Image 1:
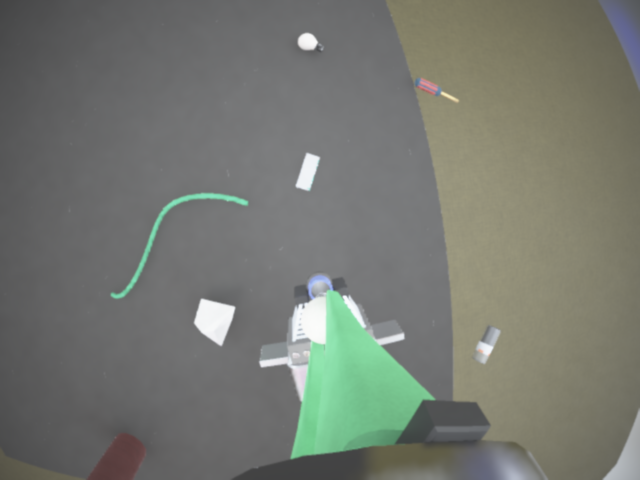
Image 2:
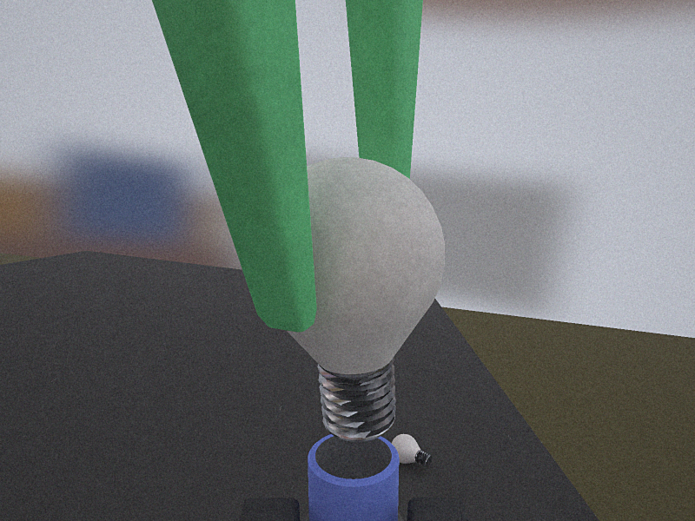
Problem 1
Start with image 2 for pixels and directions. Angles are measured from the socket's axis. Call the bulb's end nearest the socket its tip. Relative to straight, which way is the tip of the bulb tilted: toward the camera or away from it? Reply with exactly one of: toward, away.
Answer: away
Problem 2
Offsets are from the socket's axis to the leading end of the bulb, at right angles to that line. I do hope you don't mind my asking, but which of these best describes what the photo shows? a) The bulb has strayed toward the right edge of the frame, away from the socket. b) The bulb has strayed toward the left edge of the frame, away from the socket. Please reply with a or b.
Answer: a
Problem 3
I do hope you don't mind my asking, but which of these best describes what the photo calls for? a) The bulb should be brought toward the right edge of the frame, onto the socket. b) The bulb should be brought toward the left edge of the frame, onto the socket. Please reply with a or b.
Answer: b
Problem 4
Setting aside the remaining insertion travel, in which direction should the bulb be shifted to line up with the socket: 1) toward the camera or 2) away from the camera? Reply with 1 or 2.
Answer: 2
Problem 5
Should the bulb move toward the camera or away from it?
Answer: away
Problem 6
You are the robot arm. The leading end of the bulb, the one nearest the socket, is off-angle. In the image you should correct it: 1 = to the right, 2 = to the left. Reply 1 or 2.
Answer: 2
